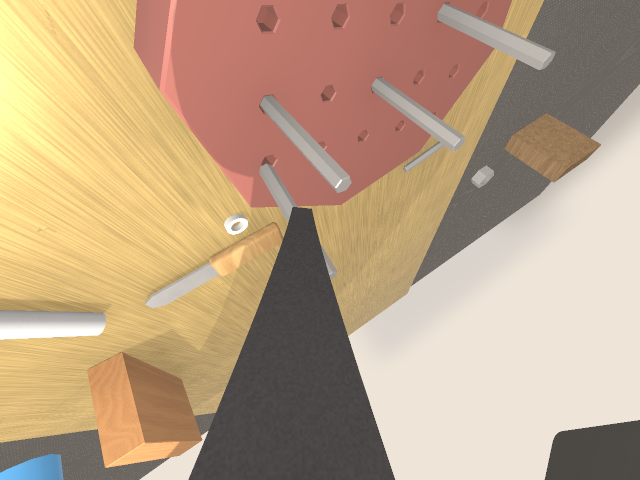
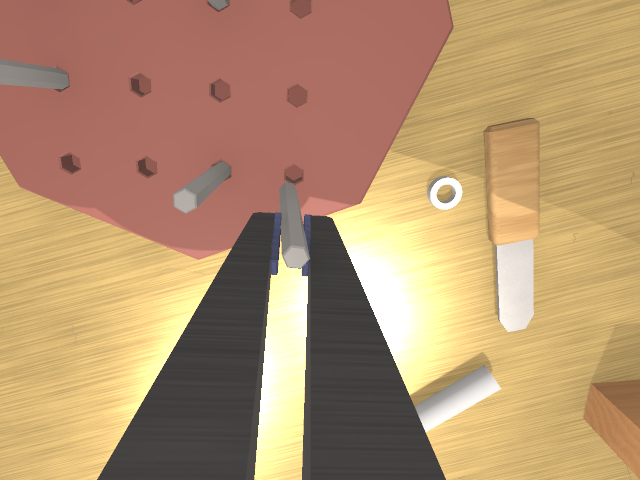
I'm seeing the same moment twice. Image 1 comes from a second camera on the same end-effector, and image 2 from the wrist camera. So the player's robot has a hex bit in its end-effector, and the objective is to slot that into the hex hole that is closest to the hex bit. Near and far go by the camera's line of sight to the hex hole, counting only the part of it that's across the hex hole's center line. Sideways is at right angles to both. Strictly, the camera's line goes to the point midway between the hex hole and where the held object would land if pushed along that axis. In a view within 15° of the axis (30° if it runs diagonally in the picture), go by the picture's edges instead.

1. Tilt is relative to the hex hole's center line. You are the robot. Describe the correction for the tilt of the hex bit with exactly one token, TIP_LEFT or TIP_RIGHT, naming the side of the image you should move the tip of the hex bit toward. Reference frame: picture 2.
TIP_RIGHT
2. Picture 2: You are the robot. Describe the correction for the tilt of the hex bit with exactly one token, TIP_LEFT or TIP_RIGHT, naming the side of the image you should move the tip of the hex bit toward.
TIP_RIGHT
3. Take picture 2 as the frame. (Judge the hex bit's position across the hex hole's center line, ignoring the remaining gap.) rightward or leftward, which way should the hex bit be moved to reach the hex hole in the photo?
rightward
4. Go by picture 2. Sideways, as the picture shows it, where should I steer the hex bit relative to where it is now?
Further right
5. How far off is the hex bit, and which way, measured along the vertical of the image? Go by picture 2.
5 mm toward the bottom
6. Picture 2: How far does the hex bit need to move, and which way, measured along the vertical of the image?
5 mm toward the top
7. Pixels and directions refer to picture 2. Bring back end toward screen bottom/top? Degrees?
Toward screen top, 4°
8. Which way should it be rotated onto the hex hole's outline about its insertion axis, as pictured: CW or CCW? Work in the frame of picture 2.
CW
